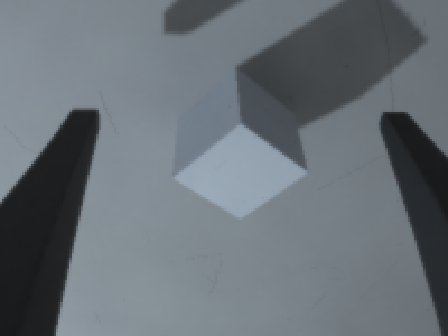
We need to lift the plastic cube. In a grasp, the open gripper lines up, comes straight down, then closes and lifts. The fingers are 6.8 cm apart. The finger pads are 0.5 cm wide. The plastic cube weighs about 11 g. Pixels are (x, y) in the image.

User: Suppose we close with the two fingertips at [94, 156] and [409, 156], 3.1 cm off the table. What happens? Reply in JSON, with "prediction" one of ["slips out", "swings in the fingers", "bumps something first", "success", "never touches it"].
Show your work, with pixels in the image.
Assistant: Way in: clear.
Between the pads: nothing. They close 0.8 cm short of it.
Answer: {"prediction": "never touches it"}
